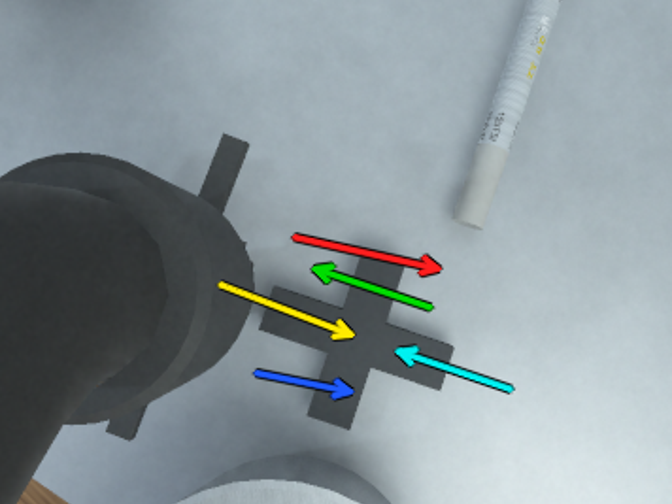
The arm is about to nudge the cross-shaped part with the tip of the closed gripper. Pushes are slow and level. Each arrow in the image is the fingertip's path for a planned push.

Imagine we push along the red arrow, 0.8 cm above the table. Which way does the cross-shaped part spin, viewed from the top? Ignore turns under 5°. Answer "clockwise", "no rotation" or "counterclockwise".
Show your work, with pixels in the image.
The push goes from [295, 237] to [437, 268].
In the image, it goes mostly right.
The center of mass is at [356, 337].
The push's line passes above the center of mass.
Pushing right, above the center of mass, turns it clockwise.
Answer: clockwise
